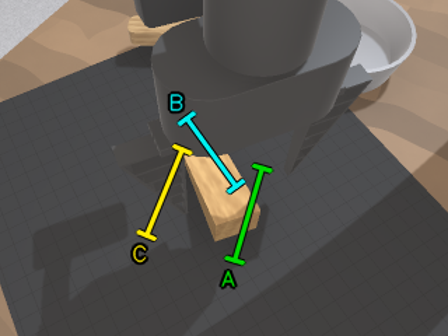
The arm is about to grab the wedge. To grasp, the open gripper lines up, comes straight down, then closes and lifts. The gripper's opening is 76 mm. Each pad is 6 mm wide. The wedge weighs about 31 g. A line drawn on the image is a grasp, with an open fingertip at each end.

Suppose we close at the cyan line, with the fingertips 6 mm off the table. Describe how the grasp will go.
A finger hits the wedge on the way in.
